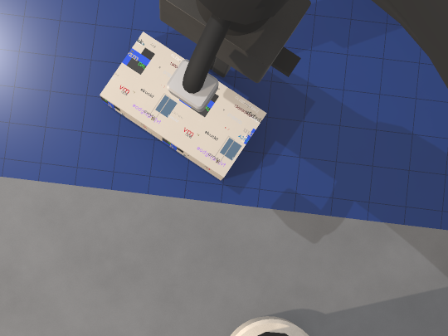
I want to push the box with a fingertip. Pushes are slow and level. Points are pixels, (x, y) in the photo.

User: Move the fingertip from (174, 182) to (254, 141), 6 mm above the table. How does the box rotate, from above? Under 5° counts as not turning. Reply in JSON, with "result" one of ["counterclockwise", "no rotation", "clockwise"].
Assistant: {"result": "counterclockwise"}
